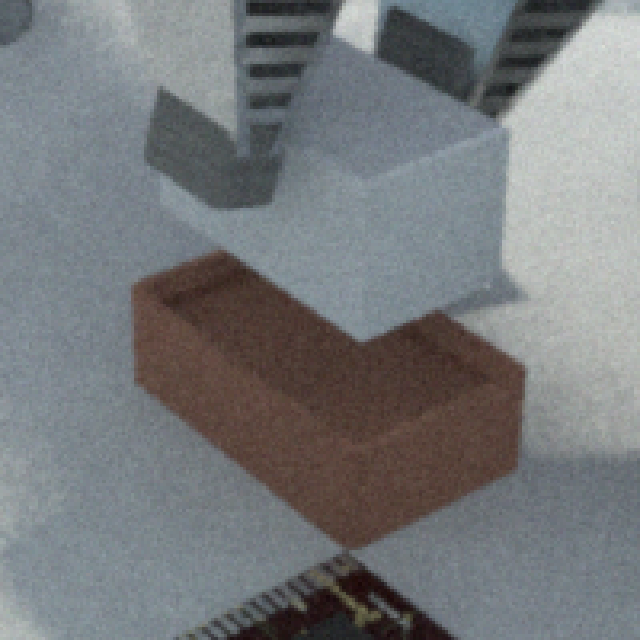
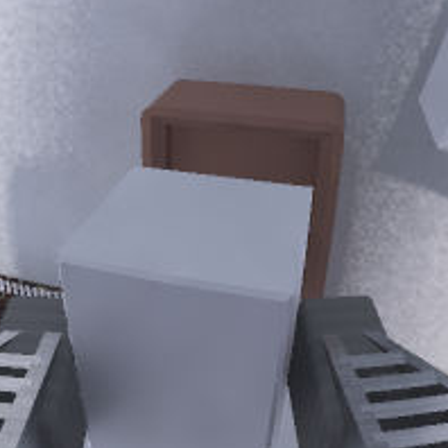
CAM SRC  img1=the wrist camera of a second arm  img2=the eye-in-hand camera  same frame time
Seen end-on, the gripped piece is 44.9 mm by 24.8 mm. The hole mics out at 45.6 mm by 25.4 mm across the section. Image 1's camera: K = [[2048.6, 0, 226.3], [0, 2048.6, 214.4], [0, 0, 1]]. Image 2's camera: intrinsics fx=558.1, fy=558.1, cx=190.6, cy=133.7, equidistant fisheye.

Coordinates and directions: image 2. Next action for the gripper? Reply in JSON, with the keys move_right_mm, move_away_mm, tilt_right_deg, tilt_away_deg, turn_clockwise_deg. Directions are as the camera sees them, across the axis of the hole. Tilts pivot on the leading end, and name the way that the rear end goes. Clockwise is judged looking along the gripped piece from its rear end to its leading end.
{"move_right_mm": -0.2, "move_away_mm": 0.0, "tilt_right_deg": 1, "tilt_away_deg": 0, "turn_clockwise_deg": 0}
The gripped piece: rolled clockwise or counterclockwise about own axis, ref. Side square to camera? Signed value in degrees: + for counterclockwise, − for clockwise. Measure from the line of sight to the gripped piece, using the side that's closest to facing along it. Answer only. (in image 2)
14.5
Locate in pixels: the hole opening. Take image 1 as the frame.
x=322, y=326
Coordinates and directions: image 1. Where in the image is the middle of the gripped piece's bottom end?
x=325, y=244
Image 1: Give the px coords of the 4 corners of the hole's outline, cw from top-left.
x=159, y=288, x=293, y=235, x=496, y=368, x=356, y=433
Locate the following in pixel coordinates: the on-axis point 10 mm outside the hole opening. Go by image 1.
x=323, y=267
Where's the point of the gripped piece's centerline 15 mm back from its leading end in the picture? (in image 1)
x=326, y=151
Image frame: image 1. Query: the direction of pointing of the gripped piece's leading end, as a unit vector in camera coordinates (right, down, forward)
[0.01, 0.86, 0.51]
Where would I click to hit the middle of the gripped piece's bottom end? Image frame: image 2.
x=217, y=305
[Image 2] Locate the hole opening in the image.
x=234, y=257
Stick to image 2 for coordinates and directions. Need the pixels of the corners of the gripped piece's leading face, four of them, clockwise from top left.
x=139, y=168, x=308, y=188, x=279, y=409, x=150, y=384
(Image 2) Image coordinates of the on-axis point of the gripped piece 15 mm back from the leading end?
x=191, y=372
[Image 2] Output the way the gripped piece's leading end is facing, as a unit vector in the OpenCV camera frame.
[0.27, -0.35, 0.90]
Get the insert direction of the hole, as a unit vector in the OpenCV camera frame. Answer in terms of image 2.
[0.26, -0.35, 0.90]
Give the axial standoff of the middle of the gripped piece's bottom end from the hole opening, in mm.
13.7
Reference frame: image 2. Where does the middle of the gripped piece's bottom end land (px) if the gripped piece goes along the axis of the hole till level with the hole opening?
x=234, y=257
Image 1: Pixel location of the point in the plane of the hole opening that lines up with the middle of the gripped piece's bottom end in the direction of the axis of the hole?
x=323, y=326
